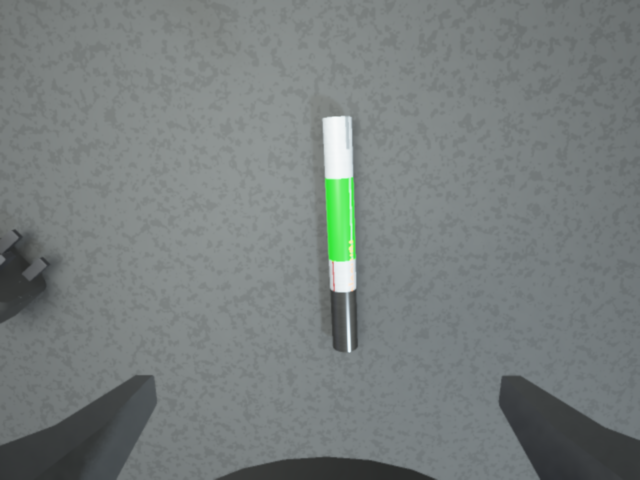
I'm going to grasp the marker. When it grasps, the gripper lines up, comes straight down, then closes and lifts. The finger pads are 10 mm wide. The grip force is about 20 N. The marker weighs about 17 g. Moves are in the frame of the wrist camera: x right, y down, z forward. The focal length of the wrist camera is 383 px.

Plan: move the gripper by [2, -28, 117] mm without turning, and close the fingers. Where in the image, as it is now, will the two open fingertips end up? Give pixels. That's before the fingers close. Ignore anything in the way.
[244, 263] and [408, 263]

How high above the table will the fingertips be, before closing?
15 mm

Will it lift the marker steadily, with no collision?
No
